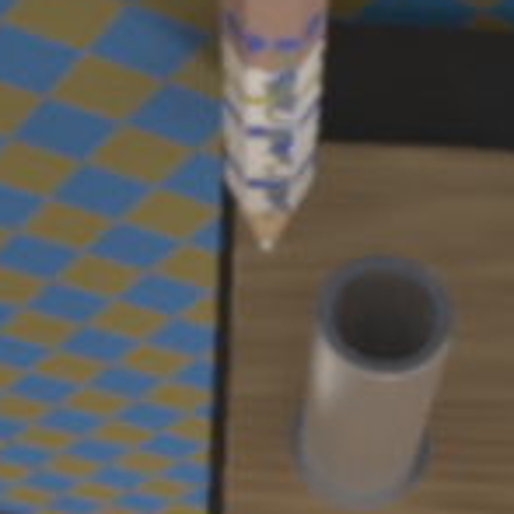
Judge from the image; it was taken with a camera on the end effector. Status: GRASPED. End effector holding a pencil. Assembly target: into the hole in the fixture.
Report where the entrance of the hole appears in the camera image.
(384, 314)
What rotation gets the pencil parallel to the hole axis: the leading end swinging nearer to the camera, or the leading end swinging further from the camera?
nearer
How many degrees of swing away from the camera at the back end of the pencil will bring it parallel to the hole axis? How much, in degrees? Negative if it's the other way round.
3
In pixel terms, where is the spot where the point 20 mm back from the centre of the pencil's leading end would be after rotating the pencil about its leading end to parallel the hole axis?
(269, 154)
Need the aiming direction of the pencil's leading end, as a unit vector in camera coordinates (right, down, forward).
[0.00, 0.22, 0.98]
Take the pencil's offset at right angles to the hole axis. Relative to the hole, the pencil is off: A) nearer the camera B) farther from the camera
B
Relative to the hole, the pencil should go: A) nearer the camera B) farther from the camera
A
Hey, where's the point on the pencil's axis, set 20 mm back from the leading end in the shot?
(269, 162)
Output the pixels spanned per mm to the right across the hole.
8.5
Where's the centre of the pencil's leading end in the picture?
(266, 247)
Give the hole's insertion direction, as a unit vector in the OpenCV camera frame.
[-0.01, 0.26, 0.96]
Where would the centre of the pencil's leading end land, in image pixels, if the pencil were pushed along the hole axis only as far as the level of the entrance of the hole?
(266, 254)
